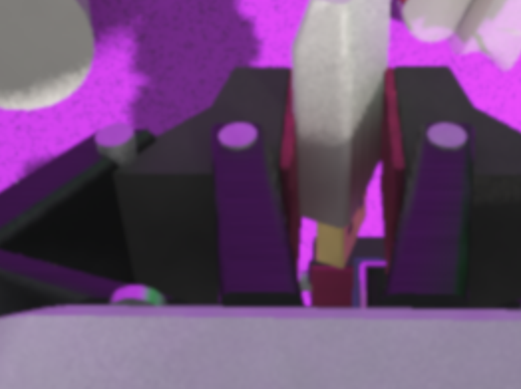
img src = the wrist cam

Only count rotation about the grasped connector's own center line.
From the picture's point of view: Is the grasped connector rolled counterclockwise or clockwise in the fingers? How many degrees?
Clockwise, 20°

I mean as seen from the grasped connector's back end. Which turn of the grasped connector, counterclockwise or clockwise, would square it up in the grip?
Counterclockwise
